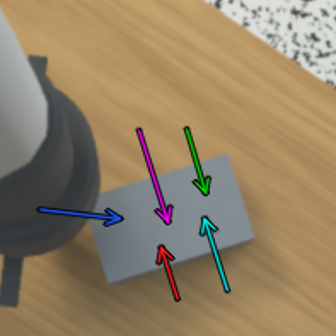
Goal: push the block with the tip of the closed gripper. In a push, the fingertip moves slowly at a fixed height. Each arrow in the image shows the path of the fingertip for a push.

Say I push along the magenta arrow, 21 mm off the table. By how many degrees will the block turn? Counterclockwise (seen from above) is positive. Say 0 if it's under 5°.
0
